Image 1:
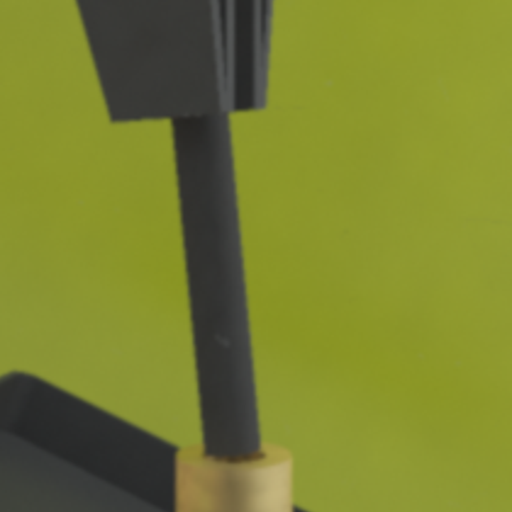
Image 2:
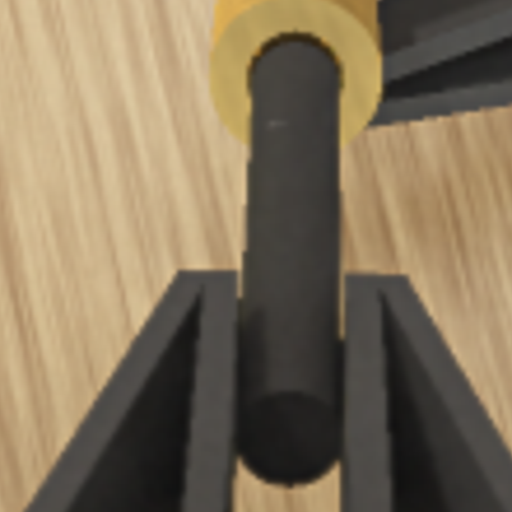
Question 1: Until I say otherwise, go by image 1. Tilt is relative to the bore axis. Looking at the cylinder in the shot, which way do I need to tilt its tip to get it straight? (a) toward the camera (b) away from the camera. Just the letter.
b
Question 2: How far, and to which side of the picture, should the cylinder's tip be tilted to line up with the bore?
6° to the left
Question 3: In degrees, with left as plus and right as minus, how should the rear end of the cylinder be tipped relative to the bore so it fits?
-6°
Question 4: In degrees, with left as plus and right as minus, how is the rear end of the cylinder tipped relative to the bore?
+6°
